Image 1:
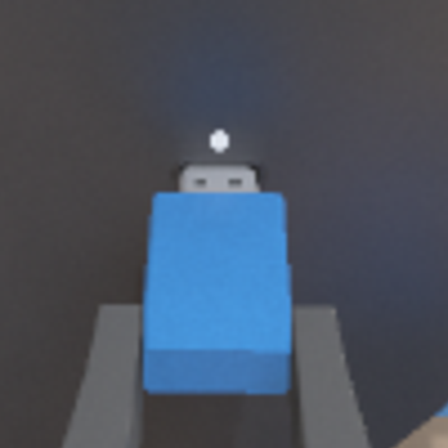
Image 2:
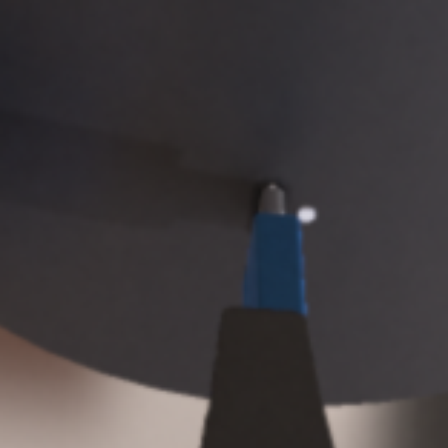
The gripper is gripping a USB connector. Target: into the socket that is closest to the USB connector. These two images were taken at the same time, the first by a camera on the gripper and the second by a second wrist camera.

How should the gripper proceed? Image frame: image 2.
It's lined up and straight, so push it straight in.
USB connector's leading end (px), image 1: (218, 176)
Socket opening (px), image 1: (219, 175)
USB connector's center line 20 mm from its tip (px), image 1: (217, 283)
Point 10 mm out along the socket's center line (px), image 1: (219, 225)
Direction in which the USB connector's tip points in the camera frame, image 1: [0.03, -0.49, 0.87]
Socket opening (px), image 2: (269, 210)
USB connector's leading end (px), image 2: (268, 210)
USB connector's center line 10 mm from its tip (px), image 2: (270, 270)
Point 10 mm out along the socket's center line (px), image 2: (271, 270)
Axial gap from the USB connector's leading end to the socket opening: 0.000 m
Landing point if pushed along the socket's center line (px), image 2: (268, 209)
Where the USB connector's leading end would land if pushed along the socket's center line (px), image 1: (218, 175)
